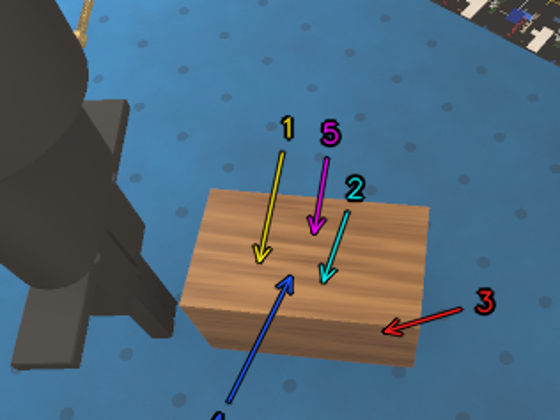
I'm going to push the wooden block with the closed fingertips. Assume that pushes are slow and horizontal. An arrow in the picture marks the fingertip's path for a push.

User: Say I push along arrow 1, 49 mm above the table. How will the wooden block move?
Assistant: It slides, and turns counterclockwise by about 35° (seen from above).

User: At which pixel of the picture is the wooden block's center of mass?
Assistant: (315, 281)

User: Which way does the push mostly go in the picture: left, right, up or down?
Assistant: down
